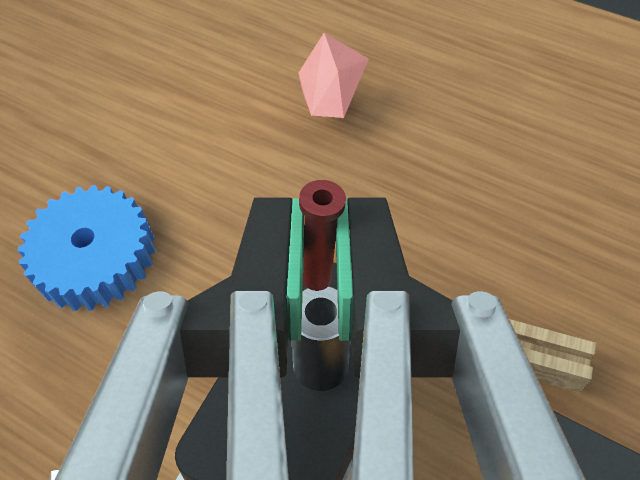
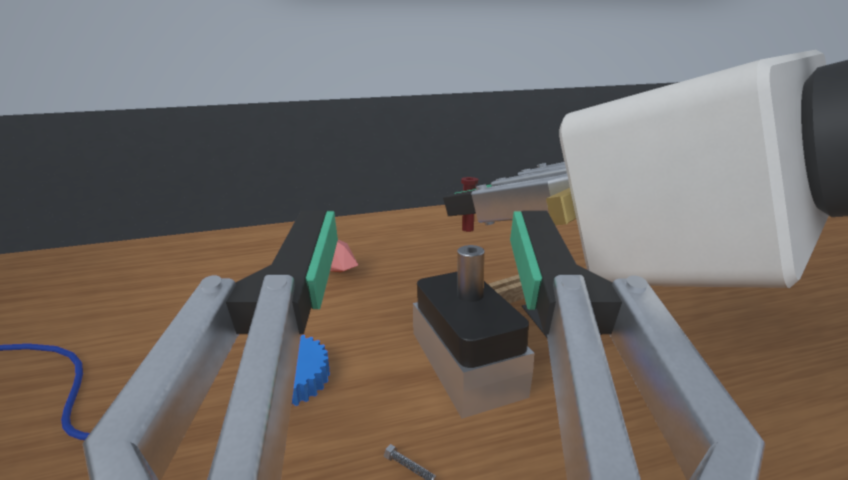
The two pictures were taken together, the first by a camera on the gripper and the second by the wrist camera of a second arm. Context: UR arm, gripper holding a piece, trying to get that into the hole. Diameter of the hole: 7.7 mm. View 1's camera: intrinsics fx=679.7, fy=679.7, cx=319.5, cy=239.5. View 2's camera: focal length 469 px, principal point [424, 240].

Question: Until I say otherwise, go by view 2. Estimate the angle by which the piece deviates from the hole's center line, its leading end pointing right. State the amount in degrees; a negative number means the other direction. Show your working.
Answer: Leading end at [467, 229]
20 mm back along its center line: [469, 194]
If it were straight, that would be at [468, 194]
The difference has a component of 1.1 px right
At about 1.9 px/mm, that's 1.1 / 1.9 = 0.6 mm
Its back end leans asin(0.6 / 20) = 2° that way, so its leading end points left
=> -2
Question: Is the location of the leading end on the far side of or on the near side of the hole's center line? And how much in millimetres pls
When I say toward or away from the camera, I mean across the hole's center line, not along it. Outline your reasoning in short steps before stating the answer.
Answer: View 2: leading end at [467, 229], hole at [470, 250]
View 1: leading end at [316, 278], hole at [320, 311]
Let g be the gap along the axis, d the offset away from view 2's camera, and s the offset to the right in view 2
s ≈ -1.8 mm
In view 2 it looks 11.0 mm out along the axis: 0.92 g + 0.4 d = 11.0
In view 1 it looks -0.9 mm across the axis (right is positive): 0.78 d + 0.62 s = -0.9
Solving: g = 11.8 mm, d = 0.3 mm
=> 0.3 mm to the far side
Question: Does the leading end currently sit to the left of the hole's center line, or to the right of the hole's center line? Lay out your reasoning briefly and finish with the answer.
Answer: Leading end at [467, 229], hole at [470, 250]
Gap along the axis ≈ 11.9 mm
Pushed straight in, it lands at [467, 249]
Its miss has a component of 3.3 px left
Scale that way ≈ 1.82 px/mm
Offset = 3.3 / 1.82 = 1.8 mm
=> left
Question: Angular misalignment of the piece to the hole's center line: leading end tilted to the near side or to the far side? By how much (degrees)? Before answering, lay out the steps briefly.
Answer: If it were straight, the piece would be seen about 69° from end-on
It's seen about 71° from end-on
Its back end leans 71 - 69 = 2° to the far side, so its leading end points to the near side
=> 2 degrees to the near side
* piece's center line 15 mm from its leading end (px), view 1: [319, 238]
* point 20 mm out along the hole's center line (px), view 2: [471, 215]
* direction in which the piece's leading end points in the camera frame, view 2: [0.00, 0.94, 0.35]
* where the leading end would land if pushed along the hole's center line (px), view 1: [317, 305]
